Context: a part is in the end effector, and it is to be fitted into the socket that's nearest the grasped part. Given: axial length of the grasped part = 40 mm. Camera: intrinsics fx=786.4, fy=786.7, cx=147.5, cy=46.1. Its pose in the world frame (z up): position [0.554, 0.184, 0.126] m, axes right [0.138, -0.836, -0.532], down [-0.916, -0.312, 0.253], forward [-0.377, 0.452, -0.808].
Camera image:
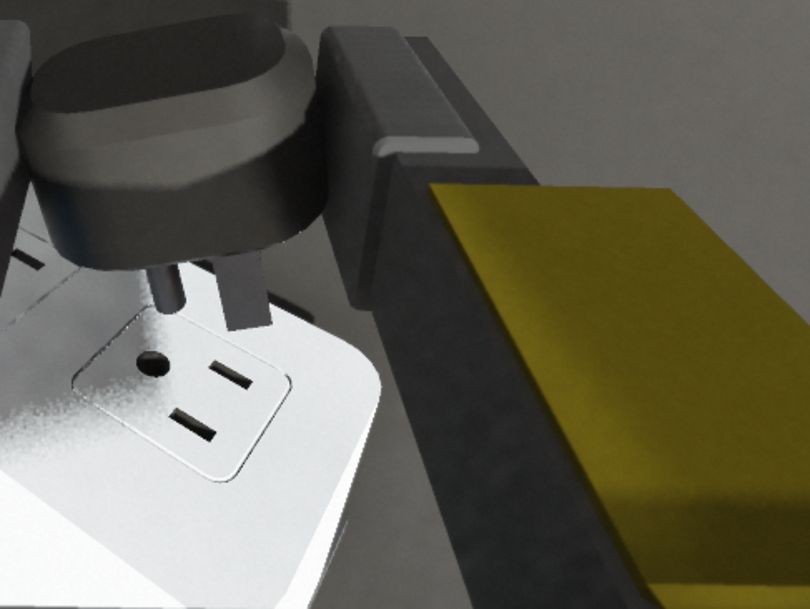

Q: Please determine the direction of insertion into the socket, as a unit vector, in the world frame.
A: [-1.00, 0.00, 0.00]

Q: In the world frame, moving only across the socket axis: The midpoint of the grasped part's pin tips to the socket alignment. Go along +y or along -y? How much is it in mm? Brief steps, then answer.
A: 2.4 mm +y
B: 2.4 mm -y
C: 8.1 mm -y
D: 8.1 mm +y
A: Move right ≈ -1.3 mm, along [0.00, -0.94, -0.35]
Move to the far side ≈ 3.3 mm, along [0.00, 0.35, -0.94]
y: -1.3 × -0.94 + 3.3 × 0.35 = 2.4 mm
Answer: A

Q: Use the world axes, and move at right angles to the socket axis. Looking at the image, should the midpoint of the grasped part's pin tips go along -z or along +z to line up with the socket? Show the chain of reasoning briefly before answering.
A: Move right ≈ -1.3 mm, along [0.00, -0.94, -0.35]
Move to the far side ≈ 3.3 mm, along [0.00, 0.35, -0.94]
z: -1.3 × -0.35 + 3.3 × -0.94 = -2.6 mm
Answer: -z

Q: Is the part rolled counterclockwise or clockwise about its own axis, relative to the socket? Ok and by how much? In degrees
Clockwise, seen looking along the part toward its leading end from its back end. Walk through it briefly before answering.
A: Across its leading end, its midline runs from [155, 307] to [266, 290]
Matched to the socket, that would run from [163, 285] to [261, 313]
So it's rolled about 32° counterclockwise
Answer: 32° counterclockwise

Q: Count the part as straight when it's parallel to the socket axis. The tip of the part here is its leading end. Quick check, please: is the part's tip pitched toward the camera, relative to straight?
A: No

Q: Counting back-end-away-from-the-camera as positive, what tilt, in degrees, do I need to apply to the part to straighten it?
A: 7 degrees

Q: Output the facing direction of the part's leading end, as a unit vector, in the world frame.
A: [-0.94, -0.26, -0.23]

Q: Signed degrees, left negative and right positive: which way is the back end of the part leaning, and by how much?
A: -19°

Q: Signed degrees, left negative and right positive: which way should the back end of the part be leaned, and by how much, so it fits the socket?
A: +19°

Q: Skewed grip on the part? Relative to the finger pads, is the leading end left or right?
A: right

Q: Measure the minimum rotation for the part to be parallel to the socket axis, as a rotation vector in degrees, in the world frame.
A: [0, 13, -15]

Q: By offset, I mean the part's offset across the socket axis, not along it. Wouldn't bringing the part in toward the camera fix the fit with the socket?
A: No

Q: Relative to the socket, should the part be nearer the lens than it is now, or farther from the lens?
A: Farther
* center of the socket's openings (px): [184, 382]
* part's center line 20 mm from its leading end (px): [185, 188]
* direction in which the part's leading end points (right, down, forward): [0.21, 0.88, 0.42]
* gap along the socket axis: 19.7 mm
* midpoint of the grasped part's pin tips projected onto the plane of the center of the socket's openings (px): [189, 399]
